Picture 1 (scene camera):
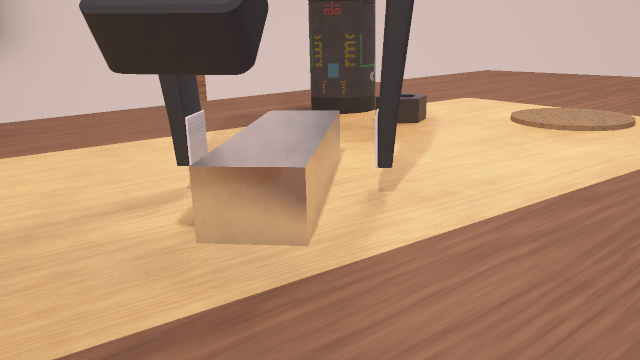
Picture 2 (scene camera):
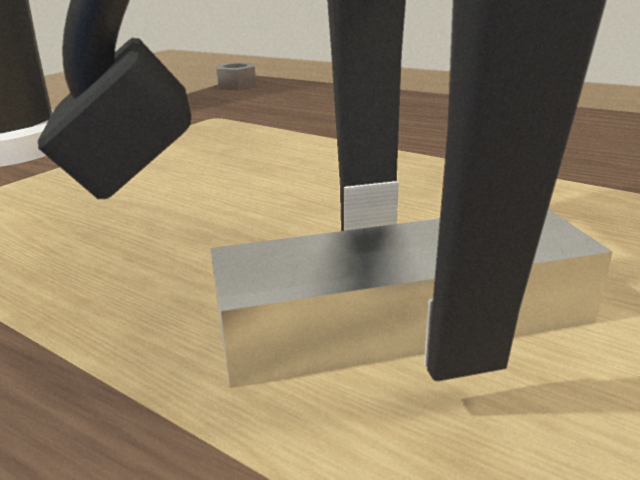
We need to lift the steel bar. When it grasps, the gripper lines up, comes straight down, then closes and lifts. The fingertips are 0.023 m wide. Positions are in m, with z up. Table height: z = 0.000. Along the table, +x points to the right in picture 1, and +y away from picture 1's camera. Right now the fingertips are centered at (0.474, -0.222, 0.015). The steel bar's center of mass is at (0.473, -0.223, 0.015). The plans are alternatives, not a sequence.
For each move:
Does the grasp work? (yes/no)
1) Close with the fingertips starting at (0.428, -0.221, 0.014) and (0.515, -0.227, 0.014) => yes
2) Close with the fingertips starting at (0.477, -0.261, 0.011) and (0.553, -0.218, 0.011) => no
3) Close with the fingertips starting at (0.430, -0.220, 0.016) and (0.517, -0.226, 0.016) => yes
